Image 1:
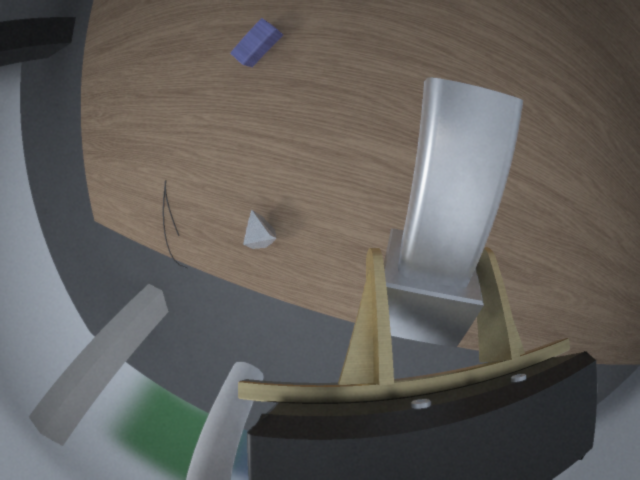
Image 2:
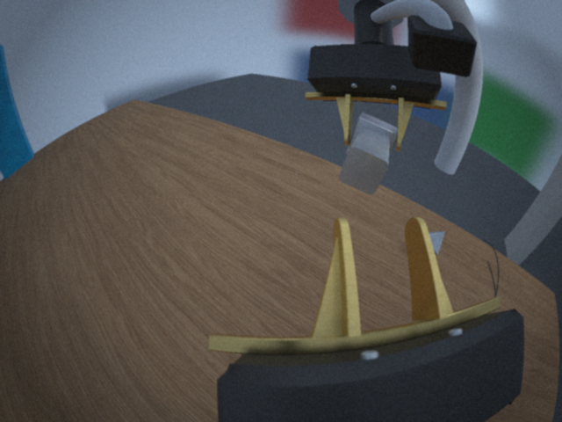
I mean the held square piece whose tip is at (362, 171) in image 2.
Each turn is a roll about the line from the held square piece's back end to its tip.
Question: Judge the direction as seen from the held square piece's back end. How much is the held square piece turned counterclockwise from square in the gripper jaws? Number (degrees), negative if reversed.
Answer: 19
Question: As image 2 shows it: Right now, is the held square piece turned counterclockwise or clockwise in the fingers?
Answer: clockwise
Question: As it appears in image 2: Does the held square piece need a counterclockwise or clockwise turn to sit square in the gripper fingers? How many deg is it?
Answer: counterclockwise, 19 degrees
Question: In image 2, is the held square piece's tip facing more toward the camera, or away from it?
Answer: toward
